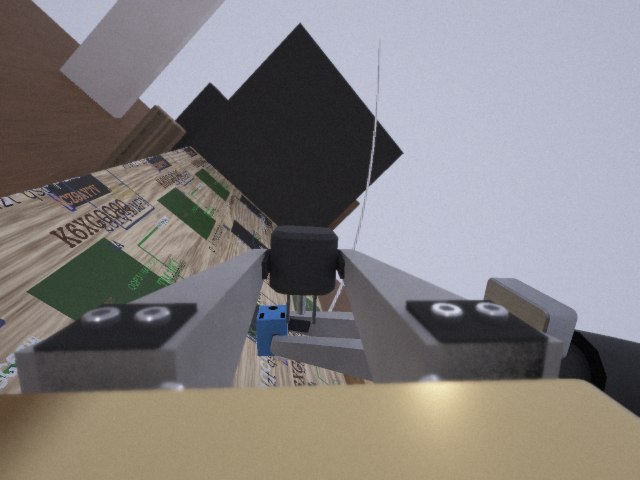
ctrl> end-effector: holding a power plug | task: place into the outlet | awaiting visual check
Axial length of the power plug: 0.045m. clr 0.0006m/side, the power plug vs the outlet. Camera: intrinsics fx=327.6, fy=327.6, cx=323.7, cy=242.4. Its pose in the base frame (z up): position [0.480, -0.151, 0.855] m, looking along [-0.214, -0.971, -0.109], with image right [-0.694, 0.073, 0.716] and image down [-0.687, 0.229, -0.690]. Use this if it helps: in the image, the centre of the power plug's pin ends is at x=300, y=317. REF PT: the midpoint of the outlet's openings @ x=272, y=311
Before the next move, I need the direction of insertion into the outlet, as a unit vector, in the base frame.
[-0.71, 0.00, -0.71]
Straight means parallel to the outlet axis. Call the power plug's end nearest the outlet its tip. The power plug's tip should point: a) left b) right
b
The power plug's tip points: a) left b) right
a
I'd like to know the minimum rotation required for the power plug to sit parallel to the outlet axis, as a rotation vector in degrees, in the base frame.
[-3, 3, 3]
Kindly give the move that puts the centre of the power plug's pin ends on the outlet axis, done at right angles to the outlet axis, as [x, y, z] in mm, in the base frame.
[12.2, -36.6, -12.2]
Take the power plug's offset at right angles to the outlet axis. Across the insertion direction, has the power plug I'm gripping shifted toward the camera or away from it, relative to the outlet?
It has shifted toward the camera.
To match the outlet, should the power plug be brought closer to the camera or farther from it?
Farther
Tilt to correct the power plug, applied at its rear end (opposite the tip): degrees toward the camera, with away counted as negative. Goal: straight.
4°
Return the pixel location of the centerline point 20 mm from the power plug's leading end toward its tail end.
x=302, y=279
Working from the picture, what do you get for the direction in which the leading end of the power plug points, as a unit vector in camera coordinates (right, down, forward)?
[-0.06, 0.99, 0.16]
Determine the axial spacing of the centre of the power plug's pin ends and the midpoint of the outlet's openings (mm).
13.6 mm
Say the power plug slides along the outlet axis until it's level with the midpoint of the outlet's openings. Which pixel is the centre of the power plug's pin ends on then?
x=300, y=342
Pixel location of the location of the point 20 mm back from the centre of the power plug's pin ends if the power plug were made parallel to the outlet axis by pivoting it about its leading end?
x=300, y=280
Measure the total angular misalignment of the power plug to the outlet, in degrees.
5°
